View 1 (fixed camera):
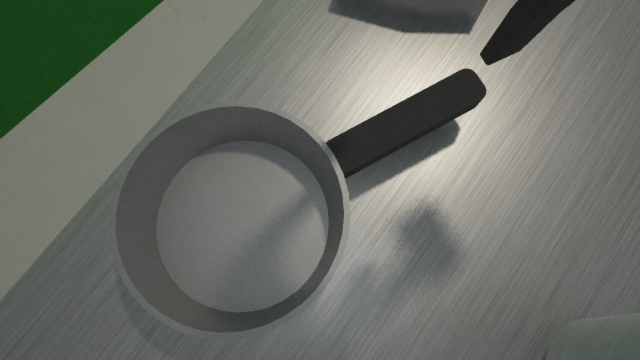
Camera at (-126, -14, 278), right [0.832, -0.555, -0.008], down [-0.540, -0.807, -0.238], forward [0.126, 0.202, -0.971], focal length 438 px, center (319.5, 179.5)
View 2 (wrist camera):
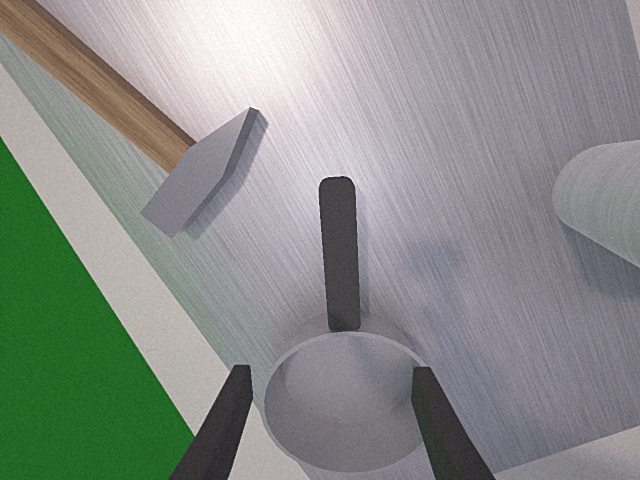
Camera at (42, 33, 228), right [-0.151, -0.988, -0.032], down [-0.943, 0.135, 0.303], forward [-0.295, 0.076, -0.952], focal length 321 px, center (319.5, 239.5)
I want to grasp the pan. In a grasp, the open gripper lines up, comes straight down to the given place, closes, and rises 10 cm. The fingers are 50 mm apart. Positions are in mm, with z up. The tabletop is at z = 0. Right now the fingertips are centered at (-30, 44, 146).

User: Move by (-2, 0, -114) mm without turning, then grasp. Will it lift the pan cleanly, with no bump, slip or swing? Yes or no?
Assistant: No

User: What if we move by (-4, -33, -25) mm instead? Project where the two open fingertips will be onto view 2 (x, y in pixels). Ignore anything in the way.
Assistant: (352, 336) and (485, 337)
